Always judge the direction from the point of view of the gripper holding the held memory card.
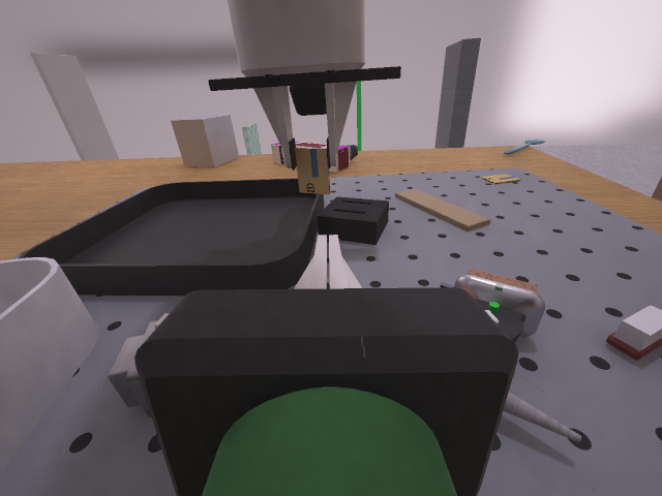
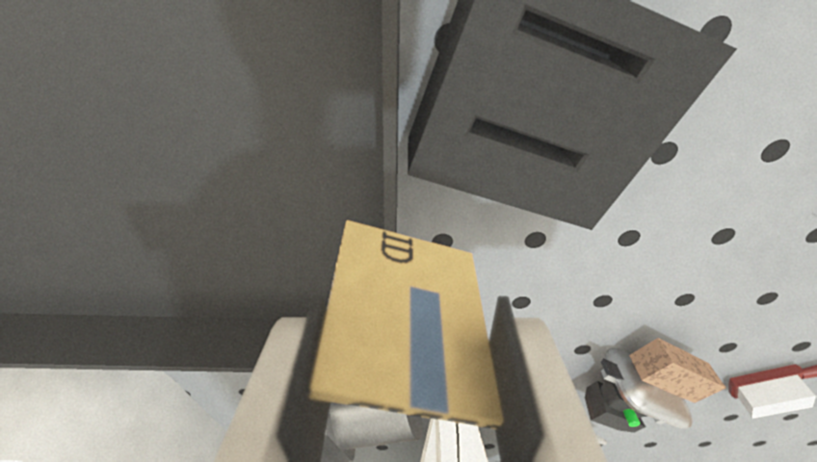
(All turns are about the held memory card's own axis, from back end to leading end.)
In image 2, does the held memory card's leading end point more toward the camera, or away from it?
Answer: away

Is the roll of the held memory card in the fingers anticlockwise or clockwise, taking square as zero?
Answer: clockwise
